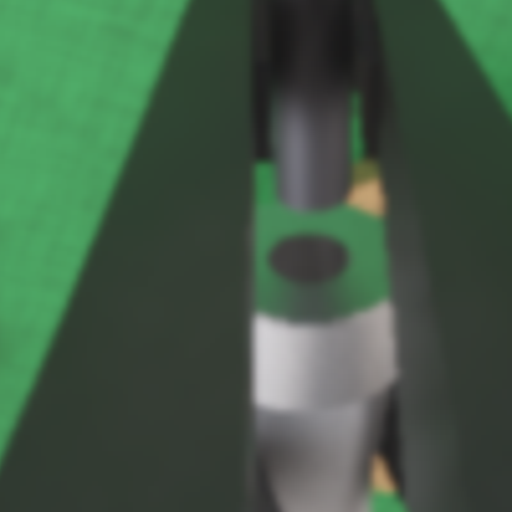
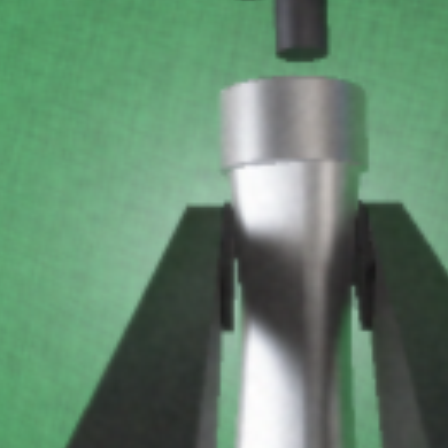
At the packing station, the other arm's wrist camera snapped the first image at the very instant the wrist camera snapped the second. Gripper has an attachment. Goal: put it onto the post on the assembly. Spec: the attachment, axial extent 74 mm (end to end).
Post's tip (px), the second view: (302, 54)
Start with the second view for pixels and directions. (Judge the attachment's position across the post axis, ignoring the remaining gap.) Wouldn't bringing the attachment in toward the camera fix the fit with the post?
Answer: No
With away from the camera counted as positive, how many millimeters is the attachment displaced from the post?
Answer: -2 mm
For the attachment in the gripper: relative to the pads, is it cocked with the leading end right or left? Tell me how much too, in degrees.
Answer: 0°
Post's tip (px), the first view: (313, 190)
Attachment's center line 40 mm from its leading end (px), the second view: (295, 411)
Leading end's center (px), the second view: (292, 93)
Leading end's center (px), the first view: (308, 257)
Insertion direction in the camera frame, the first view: [-0.09, -0.91, -0.40]
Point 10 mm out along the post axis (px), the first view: (313, 279)
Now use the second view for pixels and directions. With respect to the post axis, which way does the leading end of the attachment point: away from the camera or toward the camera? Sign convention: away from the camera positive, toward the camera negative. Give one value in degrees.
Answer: -1
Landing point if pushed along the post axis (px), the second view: (290, 50)
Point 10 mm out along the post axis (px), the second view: (305, 129)
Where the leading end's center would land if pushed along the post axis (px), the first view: (308, 205)
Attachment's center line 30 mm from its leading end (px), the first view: (303, 491)
